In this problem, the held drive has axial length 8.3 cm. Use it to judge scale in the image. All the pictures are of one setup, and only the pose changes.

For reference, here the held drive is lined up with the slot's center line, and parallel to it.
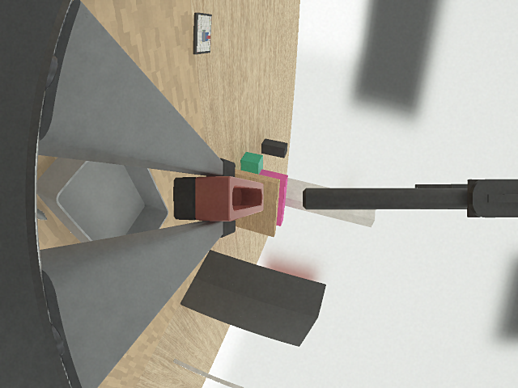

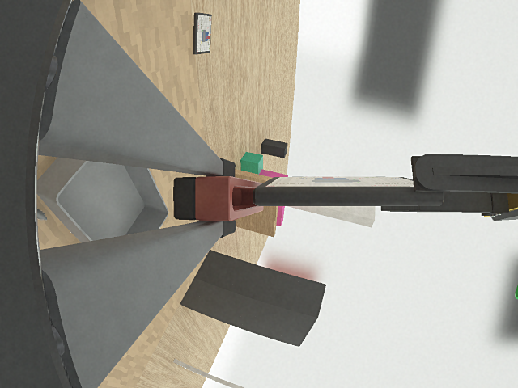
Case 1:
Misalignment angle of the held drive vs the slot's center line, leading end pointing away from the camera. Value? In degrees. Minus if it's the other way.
0
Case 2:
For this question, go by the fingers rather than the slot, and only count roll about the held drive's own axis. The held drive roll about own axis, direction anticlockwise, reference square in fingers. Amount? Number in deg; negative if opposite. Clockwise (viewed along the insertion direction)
20
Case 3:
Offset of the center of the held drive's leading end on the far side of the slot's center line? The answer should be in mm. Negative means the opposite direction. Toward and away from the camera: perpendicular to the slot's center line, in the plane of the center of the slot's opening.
9.2

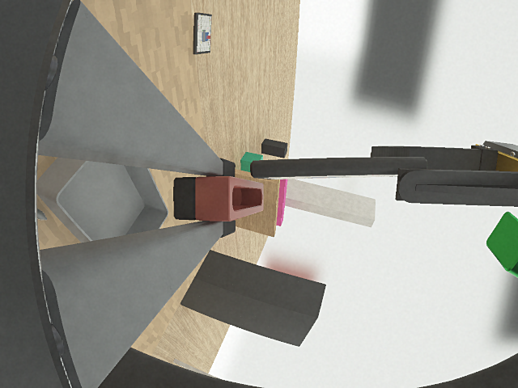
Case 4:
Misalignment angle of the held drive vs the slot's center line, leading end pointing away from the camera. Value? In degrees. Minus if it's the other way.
0
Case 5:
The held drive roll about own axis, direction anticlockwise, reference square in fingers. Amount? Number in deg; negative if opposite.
-17
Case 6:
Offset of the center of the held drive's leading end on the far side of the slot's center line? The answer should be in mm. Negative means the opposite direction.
19.5
